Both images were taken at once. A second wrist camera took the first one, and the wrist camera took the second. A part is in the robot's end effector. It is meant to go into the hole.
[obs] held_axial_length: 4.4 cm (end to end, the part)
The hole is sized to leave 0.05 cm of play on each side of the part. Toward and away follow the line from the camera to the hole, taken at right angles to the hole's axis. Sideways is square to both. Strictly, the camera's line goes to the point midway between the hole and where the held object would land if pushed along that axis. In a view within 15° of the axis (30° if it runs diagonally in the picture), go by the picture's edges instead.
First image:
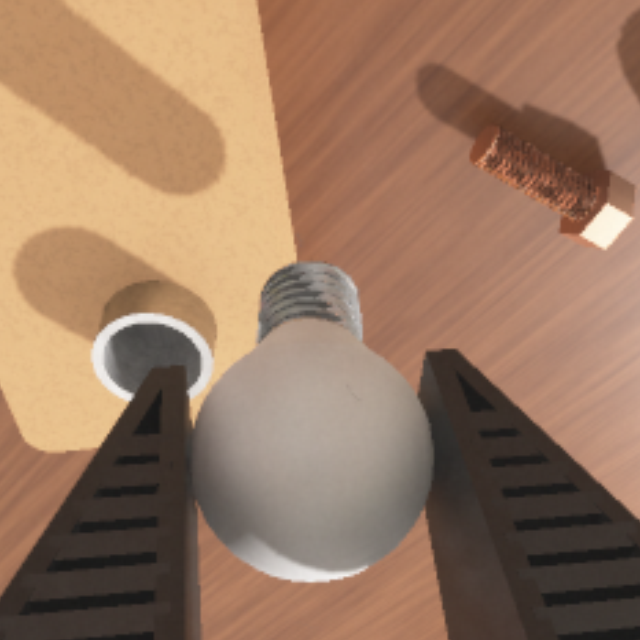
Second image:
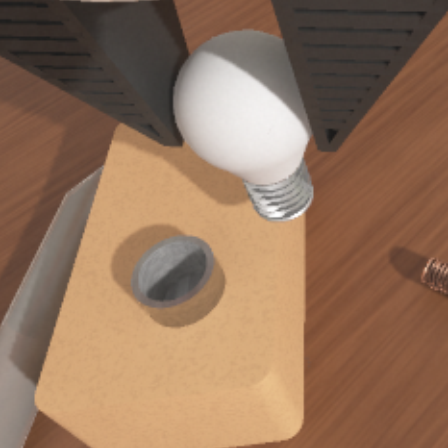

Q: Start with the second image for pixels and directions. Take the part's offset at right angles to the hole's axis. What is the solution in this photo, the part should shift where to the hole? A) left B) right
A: A
